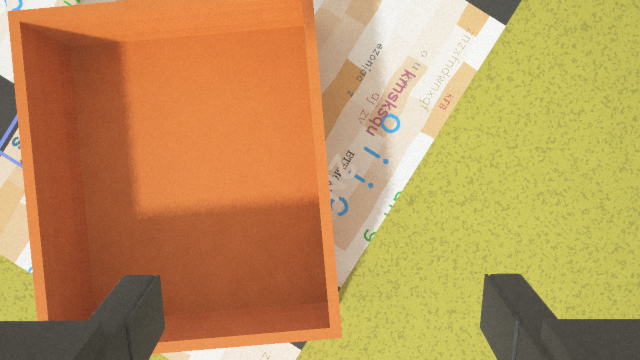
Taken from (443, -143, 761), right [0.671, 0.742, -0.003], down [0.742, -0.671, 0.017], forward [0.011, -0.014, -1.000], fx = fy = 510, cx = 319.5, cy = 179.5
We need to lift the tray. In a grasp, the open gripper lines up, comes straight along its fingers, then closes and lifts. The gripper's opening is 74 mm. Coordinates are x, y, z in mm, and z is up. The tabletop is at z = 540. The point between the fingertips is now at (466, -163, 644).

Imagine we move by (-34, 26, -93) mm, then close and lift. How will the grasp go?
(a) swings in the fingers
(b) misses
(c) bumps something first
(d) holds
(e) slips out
d

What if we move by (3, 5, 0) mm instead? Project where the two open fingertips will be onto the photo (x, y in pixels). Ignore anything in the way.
(187, 295) and (507, 294)

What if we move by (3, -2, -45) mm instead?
(208, 277) and (439, 277)
